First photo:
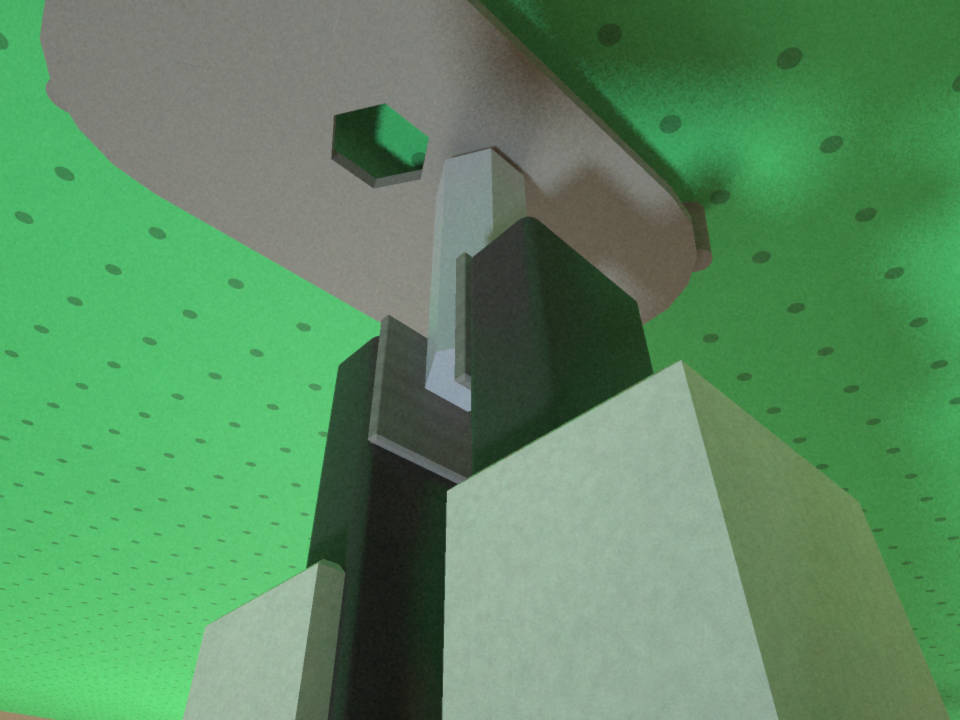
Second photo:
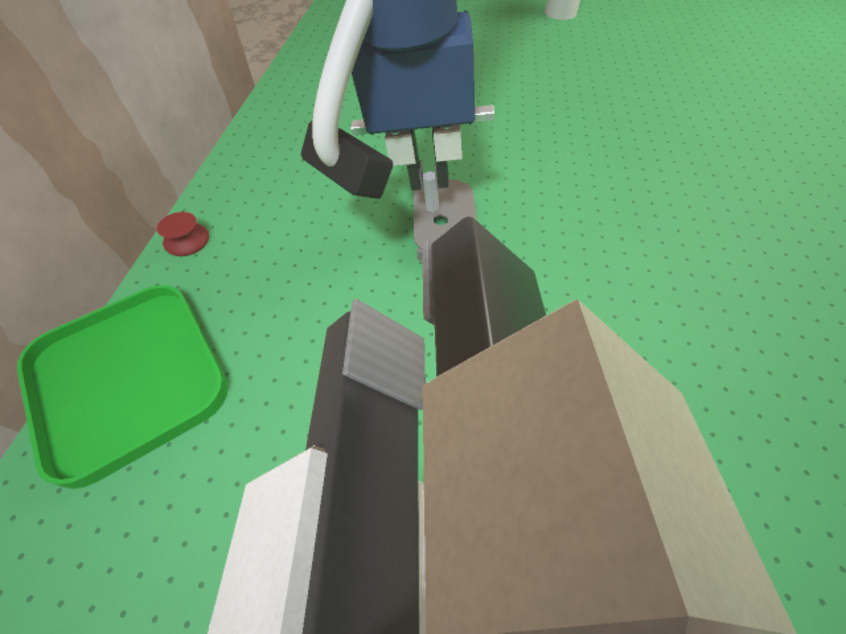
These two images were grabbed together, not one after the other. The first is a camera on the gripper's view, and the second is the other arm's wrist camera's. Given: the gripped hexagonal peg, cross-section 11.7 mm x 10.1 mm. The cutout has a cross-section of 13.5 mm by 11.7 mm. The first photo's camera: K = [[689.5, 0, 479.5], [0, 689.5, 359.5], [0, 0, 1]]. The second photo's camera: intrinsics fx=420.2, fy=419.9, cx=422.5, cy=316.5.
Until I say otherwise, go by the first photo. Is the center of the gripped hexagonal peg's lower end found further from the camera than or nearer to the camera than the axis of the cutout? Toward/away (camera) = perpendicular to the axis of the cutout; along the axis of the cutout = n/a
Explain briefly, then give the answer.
The first photo: tip at [479, 186], cutout at [379, 148]
The second photo: tip at [432, 207], cutout at [440, 219]
Let g be the gap along the axis, d the offset away from the first photo's camera, and s the offset to the right in the first photo
s ≈ 13.3 mm
In the first photo it looks 1.0 mm out along the axis: 0.64 g + 0.76 d - 0.09 s = 1.0
In the second photo it looks -6.9 mm across the axis (right is positive): 0.81 d - 0.58 s = -6.9
Solving: g = 2.2 mm, d = 1.0 mm
=> Further

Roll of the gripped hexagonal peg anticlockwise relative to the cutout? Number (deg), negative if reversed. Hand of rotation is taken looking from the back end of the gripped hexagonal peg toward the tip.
-1

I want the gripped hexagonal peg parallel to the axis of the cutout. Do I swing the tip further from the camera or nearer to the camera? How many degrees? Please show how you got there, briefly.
If it were straight, the gripped hexagonal peg would be seen about 41° from end-on
It's seen about 36° from end-on
Its back end leans 41 - 36 = 5° nearer to the camera, so its tip points further from the camera
=> Nearer, 5°
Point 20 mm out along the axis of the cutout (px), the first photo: [350, 265]
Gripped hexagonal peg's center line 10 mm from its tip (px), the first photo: [479, 238]
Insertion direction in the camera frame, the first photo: [0.07, -0.82, 0.57]
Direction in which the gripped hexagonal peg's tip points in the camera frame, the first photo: [0.00, -0.77, 0.64]
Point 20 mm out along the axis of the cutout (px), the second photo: [441, 200]
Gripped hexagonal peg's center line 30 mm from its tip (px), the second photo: [429, 177]
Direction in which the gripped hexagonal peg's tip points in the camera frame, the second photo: [0.10, 0.56, 0.82]
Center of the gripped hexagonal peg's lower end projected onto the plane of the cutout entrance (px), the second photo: [432, 209]
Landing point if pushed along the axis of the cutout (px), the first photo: [480, 175]

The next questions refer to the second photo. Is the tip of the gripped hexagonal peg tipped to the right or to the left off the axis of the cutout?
Right

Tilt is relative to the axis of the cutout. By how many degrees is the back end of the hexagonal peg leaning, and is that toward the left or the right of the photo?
6°, toward the left.
